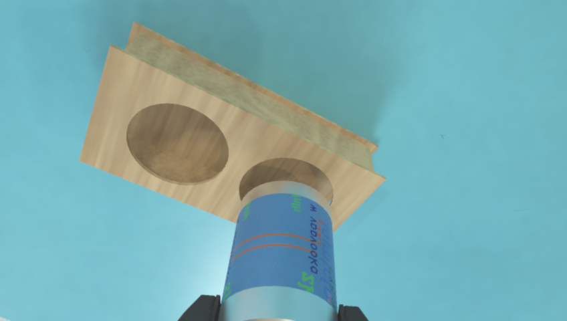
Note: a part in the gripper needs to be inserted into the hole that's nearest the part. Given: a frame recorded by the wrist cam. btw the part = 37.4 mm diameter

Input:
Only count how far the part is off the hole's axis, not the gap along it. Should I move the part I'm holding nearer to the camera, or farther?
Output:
I should move it nearer.
